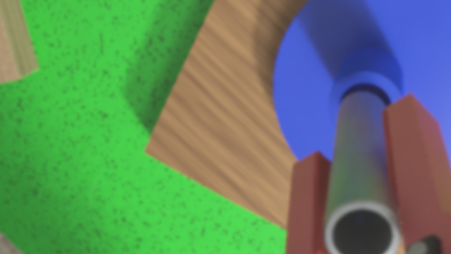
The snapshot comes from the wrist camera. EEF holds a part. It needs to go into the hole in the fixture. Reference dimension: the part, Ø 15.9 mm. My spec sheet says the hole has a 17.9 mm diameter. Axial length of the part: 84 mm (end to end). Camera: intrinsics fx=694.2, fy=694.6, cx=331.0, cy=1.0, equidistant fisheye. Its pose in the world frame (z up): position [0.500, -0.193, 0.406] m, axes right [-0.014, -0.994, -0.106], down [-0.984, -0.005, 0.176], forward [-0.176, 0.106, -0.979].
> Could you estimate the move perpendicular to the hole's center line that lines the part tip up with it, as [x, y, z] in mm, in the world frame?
[-0.6, -0.5, 0.0]
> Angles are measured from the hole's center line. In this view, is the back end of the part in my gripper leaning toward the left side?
No
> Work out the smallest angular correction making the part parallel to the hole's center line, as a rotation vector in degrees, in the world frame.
[-4, -3, 0]
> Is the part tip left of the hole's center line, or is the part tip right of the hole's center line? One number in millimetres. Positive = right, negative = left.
-1
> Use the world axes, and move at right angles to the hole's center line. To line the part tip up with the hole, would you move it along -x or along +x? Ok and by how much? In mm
-x, 1 mm
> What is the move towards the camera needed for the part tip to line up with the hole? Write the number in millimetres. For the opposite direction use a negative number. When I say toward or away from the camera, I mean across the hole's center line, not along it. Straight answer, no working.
-1
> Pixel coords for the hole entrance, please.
(365, 108)
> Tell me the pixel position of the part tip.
(362, 115)
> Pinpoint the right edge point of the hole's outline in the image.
(391, 113)
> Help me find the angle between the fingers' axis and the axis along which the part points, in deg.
22°
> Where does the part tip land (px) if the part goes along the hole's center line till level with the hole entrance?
(363, 106)
